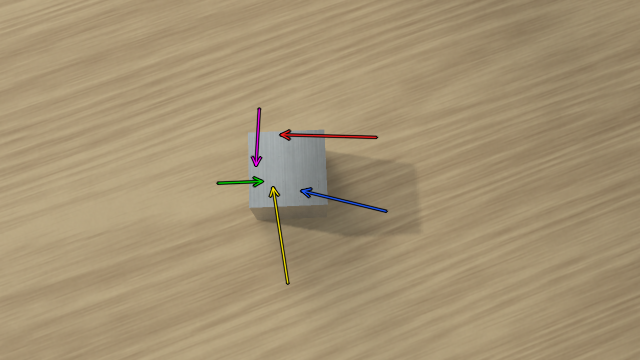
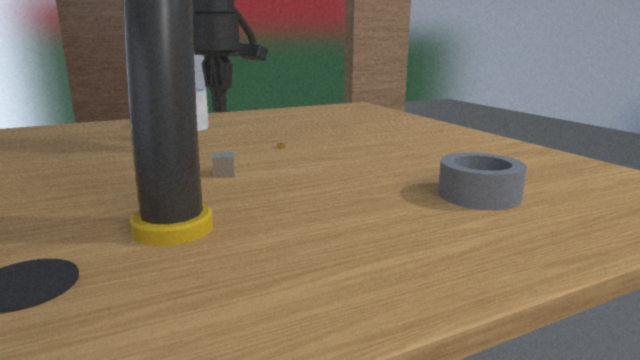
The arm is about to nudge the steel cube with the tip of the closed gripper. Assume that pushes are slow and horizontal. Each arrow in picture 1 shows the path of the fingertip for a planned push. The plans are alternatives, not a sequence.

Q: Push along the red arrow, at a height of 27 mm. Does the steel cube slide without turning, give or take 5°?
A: No.

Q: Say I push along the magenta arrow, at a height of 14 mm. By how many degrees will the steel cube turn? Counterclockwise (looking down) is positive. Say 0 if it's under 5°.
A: 41
